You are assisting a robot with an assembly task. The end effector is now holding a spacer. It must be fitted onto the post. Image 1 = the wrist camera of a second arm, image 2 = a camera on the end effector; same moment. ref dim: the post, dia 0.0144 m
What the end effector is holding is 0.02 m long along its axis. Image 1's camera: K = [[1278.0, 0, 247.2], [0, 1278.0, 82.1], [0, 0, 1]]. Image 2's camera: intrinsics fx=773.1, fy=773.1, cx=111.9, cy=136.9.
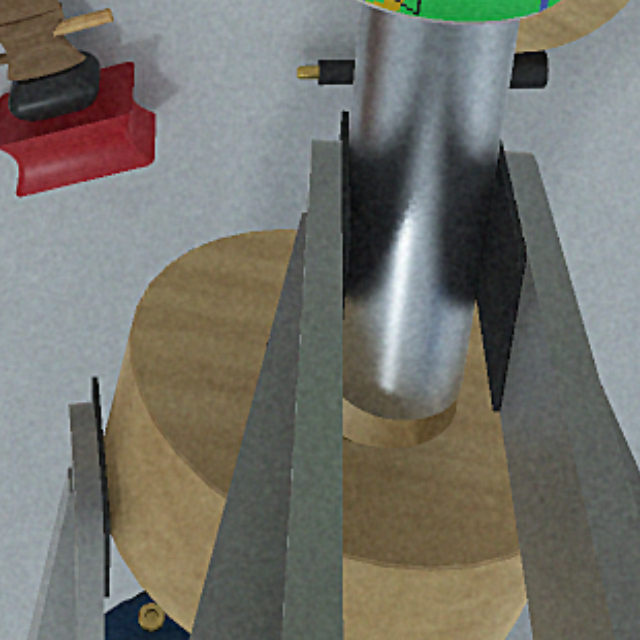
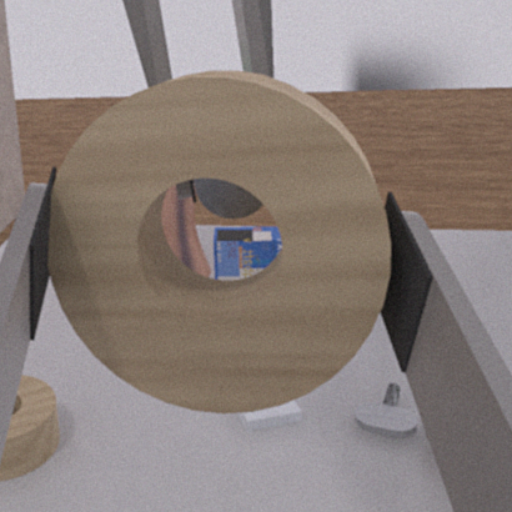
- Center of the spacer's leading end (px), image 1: [361, 372]
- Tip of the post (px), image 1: [395, 371]
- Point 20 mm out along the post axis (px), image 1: [379, 501]
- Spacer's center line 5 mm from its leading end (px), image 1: [349, 404]
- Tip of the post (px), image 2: [233, 181]
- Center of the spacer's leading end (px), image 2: [223, 219]
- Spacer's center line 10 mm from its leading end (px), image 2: [216, 233]
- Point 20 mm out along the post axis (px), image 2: [245, 205]
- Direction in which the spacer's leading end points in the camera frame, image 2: [0.26, -0.14, 0.96]
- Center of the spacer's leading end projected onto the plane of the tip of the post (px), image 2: [220, 212]
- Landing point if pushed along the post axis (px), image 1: [365, 335]
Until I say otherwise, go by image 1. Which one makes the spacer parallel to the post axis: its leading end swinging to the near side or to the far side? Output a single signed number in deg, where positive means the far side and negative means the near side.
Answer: -3
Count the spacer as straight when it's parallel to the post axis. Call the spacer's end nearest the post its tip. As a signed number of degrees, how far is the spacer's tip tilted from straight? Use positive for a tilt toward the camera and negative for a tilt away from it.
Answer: -3°
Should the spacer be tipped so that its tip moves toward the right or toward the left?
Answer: Its tip should move toward the left.
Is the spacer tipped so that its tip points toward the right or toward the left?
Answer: Its tip points toward the right.
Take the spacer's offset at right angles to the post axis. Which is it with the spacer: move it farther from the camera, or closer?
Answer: Move it closer to the camera, 5 mm.
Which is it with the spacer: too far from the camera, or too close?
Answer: Too far from the camera, 5 mm.
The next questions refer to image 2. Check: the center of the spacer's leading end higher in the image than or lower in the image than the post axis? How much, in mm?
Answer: Lower, 6 mm
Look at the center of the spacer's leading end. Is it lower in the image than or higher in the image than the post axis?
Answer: Lower
